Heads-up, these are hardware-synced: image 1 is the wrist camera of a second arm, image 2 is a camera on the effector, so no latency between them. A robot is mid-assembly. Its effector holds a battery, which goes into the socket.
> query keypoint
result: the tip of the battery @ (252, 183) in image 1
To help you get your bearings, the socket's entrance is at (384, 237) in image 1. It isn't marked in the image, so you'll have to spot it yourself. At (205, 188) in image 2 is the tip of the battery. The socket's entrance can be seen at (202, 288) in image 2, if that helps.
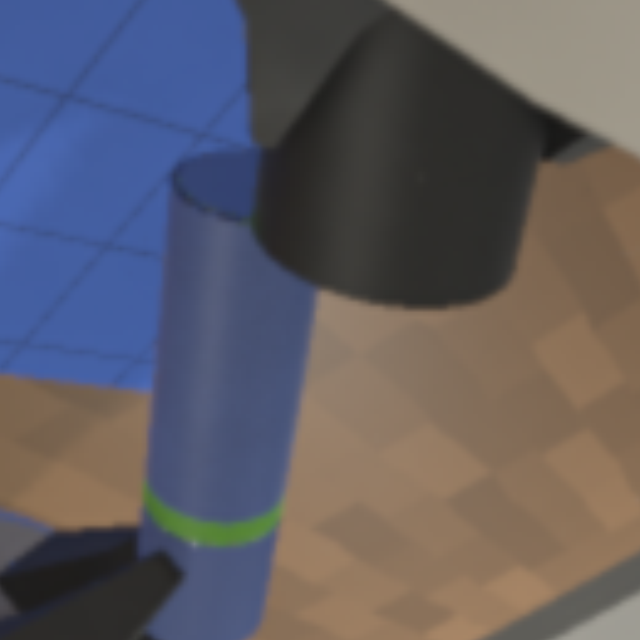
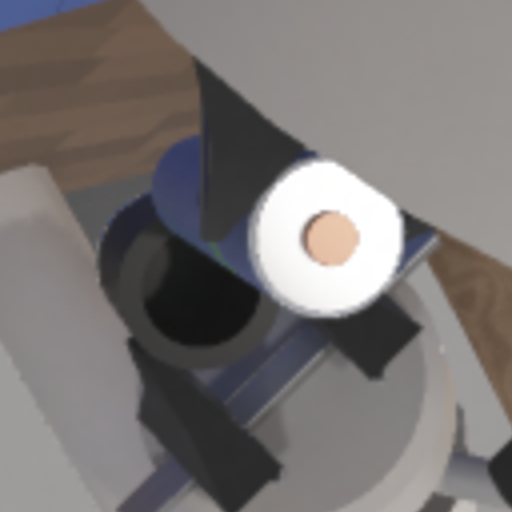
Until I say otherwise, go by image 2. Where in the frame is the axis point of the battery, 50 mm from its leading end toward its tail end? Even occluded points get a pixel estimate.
(291, 222)
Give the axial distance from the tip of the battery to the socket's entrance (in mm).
0.2 mm
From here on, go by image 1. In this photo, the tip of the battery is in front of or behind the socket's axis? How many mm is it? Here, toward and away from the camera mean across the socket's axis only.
behind, 8.2 mm
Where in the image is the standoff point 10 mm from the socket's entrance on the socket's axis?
(370, 317)
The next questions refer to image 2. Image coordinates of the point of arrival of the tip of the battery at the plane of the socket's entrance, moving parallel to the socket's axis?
(205, 188)
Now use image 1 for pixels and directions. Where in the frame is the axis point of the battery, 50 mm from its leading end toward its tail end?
(209, 525)
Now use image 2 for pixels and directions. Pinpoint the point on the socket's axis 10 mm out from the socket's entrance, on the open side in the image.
(214, 299)
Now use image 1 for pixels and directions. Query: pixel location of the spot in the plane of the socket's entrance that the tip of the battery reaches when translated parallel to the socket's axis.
(252, 182)
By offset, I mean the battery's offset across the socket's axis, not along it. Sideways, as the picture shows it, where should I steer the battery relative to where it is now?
Further right
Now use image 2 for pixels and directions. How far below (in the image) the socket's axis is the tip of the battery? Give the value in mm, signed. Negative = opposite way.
-17.1
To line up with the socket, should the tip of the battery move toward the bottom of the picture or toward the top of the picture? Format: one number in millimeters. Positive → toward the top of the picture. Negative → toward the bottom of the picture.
-17.1
